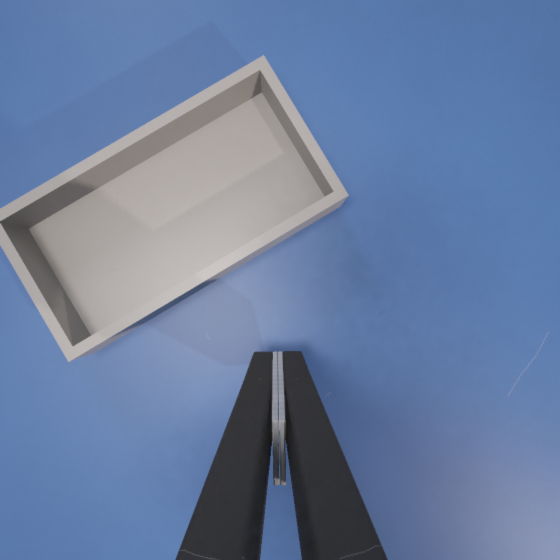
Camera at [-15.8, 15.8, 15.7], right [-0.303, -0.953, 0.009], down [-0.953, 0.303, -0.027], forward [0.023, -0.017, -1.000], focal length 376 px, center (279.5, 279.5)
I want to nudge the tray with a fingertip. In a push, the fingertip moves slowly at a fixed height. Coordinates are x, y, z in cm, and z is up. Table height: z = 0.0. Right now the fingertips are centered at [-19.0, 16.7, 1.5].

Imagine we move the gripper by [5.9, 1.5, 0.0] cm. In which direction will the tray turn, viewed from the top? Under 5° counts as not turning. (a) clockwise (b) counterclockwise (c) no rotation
c

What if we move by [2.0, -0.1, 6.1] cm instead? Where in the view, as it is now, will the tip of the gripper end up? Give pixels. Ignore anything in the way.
[255, 350]
